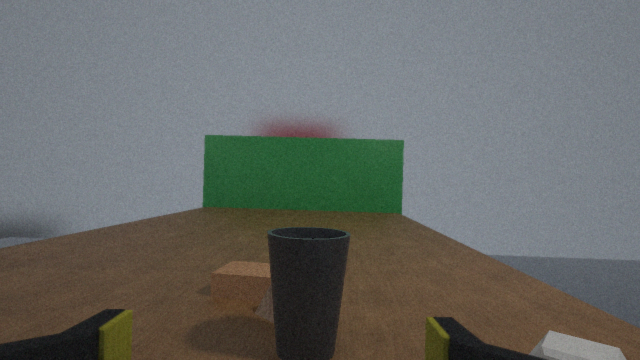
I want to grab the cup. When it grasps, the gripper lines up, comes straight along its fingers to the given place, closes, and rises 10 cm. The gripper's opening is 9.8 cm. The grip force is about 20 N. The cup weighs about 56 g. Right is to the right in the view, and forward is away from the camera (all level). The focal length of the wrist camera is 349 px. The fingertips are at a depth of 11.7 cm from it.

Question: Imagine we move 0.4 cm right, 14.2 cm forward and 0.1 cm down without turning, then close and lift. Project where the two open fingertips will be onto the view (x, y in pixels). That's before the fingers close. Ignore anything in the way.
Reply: (241, 252) and (373, 256)

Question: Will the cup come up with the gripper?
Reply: No

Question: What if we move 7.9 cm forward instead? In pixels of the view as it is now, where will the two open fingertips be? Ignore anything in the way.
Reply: (208, 274) and (382, 278)

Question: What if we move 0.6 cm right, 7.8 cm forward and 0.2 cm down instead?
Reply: (219, 277) and (394, 282)
